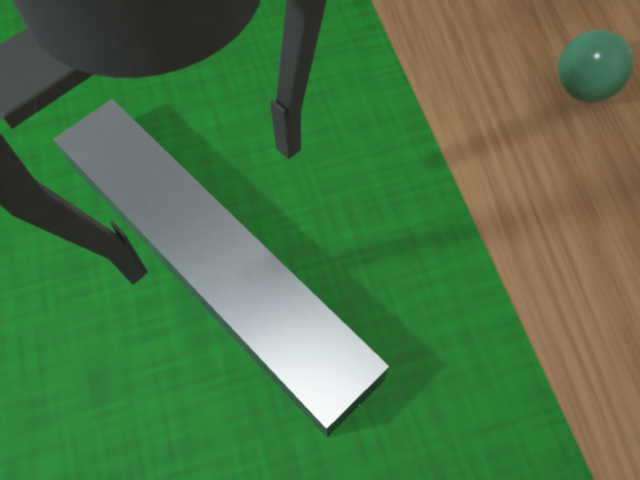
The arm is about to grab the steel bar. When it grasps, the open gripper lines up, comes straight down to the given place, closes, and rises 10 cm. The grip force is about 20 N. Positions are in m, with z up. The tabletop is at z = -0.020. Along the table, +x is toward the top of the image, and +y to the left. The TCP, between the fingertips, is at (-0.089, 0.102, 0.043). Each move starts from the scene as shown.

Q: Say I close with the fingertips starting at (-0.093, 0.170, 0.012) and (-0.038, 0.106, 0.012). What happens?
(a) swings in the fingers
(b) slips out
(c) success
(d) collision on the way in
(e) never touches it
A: e

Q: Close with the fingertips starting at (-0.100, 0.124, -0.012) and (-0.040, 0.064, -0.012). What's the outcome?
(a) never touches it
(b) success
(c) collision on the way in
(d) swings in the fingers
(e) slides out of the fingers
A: c

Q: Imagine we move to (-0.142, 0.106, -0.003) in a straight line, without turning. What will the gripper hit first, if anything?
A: The steel bar
